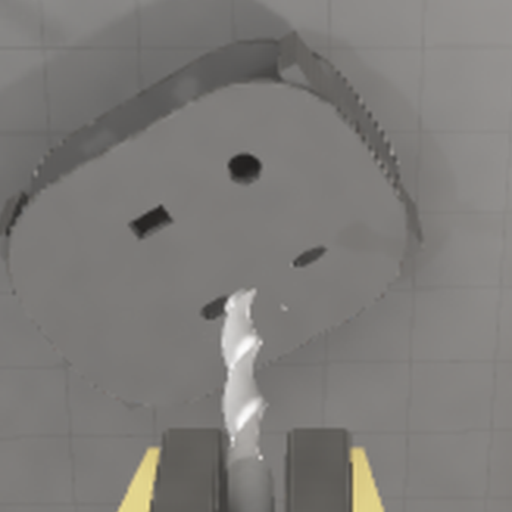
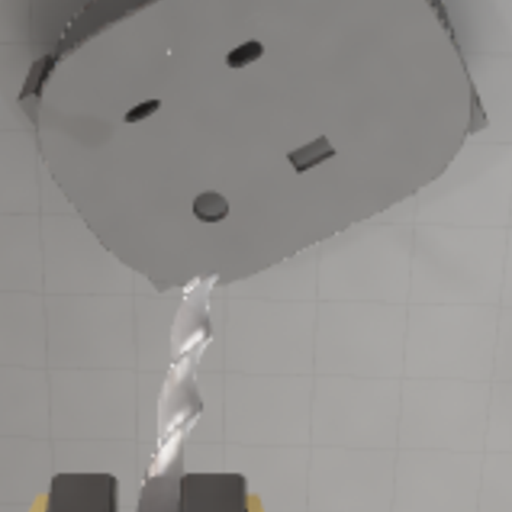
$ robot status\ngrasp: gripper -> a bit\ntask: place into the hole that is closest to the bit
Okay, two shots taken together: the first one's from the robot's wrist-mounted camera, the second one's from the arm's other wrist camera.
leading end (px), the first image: x=240, y=299
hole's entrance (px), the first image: x=244, y=169
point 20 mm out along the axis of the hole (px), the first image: x=239, y=242
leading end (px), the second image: x=201, y=282
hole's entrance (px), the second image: x=210, y=207
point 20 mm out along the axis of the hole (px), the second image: x=204, y=289
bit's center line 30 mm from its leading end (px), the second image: x=169, y=467
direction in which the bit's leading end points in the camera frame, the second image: [0.09, -0.40, 0.91]
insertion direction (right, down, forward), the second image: [0.03, -0.36, 0.93]
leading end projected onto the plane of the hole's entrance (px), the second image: x=209, y=176
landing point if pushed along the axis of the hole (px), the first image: x=246, y=198

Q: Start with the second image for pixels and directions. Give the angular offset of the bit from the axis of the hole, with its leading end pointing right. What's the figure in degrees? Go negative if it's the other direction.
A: 3.3

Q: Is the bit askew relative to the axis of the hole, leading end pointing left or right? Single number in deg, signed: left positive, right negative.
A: -3.3

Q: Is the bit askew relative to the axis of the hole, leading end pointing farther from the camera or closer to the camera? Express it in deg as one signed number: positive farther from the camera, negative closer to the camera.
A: -2.7

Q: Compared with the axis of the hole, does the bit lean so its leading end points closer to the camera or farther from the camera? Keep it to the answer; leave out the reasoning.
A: closer

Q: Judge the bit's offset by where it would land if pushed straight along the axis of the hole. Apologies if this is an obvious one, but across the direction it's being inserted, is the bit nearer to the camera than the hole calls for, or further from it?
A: nearer

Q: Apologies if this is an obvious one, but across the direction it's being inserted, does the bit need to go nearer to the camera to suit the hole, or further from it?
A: further

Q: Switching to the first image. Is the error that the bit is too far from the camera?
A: Yes

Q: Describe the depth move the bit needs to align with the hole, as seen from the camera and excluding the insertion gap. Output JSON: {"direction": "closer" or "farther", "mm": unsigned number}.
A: {"direction": "closer", "mm": 5}
